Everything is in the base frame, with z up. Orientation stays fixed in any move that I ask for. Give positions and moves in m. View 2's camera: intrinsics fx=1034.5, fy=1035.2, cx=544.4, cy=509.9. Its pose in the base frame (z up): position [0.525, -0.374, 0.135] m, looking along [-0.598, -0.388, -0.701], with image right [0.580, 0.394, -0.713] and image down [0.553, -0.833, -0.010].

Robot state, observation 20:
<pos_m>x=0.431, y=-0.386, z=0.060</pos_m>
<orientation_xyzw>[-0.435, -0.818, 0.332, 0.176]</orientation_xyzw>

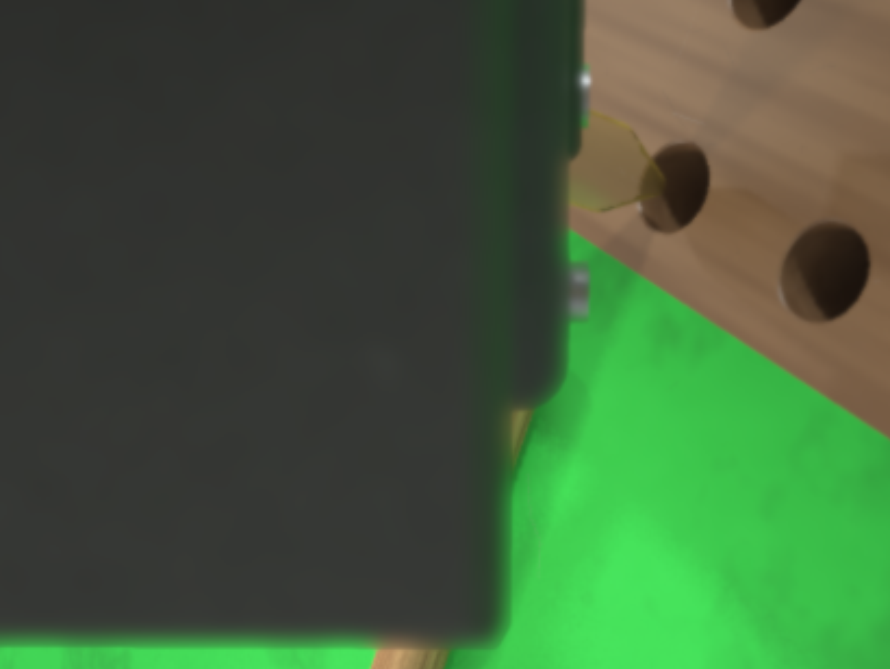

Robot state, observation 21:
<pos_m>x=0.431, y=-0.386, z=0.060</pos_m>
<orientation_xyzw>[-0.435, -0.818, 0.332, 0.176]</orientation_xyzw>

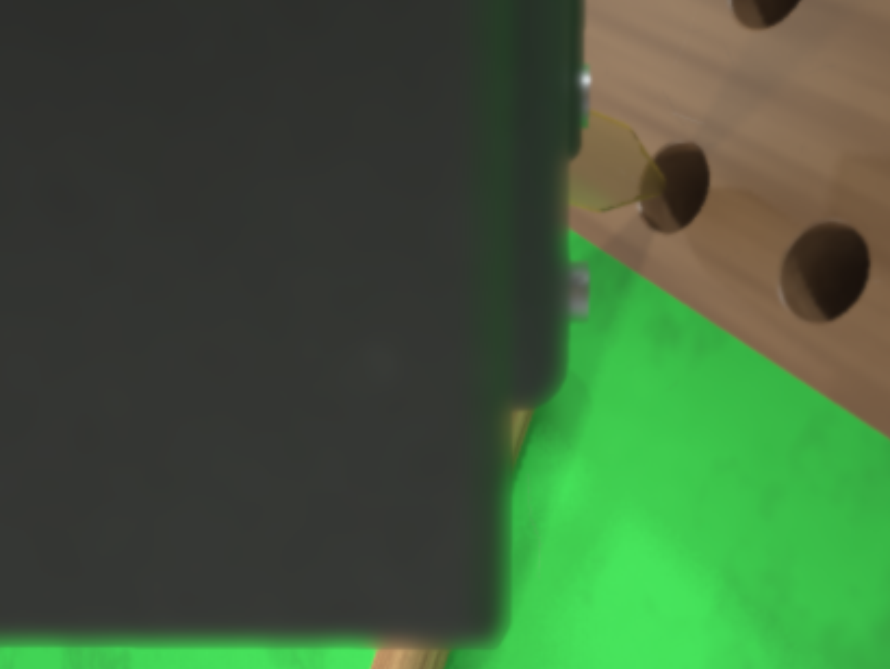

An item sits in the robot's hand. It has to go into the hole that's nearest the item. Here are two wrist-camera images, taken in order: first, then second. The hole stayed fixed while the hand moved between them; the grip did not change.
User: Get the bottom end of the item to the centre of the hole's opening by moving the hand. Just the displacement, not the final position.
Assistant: x=0.001, y=0.000, z=-0.002
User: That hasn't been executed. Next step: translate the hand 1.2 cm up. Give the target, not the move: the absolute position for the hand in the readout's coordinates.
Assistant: x=0.431, y=-0.386, z=0.072
